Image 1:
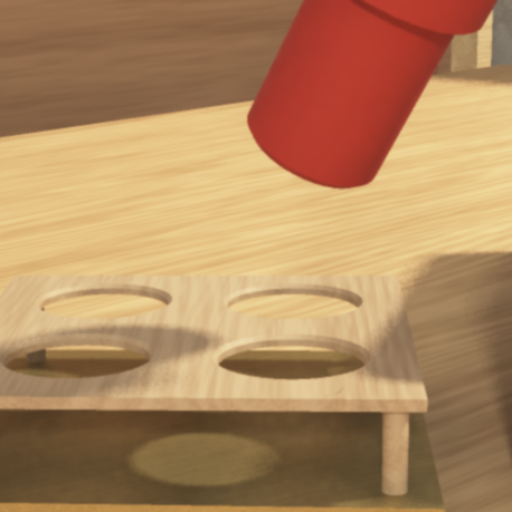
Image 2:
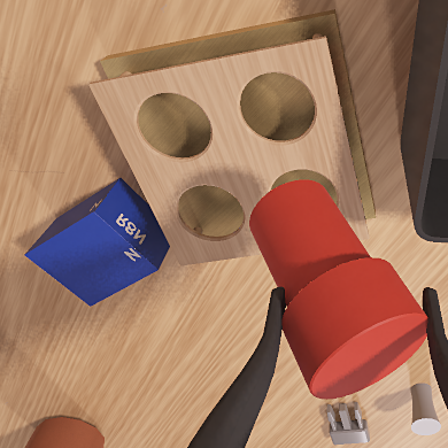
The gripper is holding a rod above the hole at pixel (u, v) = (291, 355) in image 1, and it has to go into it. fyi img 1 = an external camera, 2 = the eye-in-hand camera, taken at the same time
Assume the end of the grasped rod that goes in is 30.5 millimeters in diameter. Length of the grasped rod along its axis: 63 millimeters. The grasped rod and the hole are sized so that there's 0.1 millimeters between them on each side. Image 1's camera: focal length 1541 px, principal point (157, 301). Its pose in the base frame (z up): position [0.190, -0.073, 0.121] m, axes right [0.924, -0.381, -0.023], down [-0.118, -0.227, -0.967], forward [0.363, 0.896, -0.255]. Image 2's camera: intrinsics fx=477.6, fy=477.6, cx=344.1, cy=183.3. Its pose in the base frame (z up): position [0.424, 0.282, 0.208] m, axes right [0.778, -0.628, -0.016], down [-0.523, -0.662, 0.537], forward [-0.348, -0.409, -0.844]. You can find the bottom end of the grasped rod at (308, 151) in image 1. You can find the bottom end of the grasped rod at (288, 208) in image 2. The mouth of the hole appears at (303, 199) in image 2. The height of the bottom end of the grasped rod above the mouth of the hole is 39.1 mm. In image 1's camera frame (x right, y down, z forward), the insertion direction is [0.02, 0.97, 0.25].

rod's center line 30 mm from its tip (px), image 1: (370, 32)
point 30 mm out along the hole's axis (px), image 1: (291, 213)
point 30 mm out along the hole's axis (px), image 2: (296, 241)
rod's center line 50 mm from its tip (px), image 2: (352, 322)
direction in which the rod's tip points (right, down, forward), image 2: [-0.45, -0.64, 0.62]
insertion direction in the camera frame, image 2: [0.02, -0.54, 0.84]
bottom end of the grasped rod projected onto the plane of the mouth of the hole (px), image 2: (298, 155)
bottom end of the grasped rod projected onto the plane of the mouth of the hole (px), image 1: (307, 326)
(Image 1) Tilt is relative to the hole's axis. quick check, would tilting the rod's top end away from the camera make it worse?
no
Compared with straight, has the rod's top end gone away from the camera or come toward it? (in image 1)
Toward
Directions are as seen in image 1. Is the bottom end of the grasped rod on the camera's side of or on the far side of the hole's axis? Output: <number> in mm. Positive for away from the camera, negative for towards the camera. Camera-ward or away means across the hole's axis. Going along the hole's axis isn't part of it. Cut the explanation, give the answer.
22.4
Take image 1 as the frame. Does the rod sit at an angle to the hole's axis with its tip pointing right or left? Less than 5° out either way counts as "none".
left
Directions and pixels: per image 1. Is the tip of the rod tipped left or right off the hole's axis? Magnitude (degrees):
left, 25°
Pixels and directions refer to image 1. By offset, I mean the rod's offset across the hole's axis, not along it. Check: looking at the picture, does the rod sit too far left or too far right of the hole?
Too far right
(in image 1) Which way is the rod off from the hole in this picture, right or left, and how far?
Right, 3.5 mm
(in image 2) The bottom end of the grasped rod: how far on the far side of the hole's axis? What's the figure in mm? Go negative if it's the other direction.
-22.0
